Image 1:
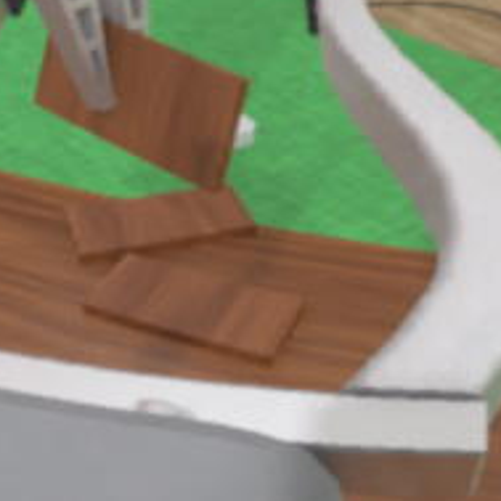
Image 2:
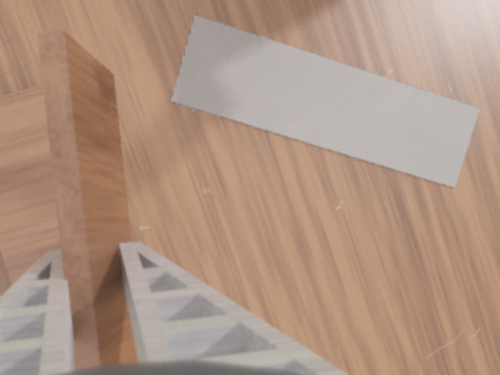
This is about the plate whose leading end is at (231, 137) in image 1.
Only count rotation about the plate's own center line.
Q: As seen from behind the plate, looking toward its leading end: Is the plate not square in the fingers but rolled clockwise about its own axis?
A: no
